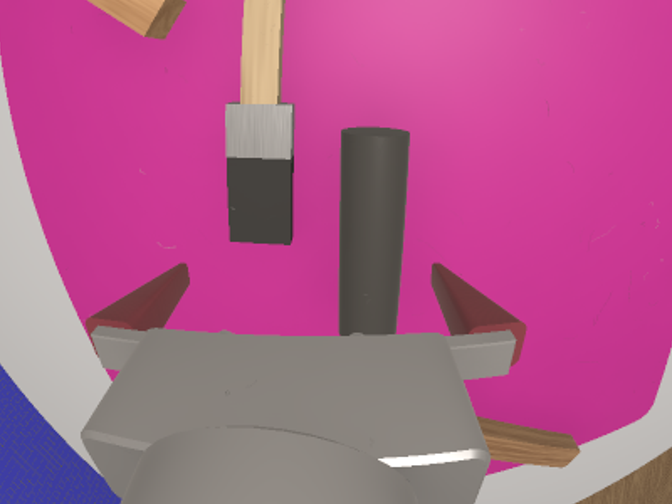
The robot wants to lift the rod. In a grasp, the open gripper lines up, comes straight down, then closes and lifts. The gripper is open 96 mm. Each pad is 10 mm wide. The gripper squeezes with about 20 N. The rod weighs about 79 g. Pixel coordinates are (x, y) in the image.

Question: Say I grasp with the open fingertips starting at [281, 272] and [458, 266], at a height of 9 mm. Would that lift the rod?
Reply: Yes
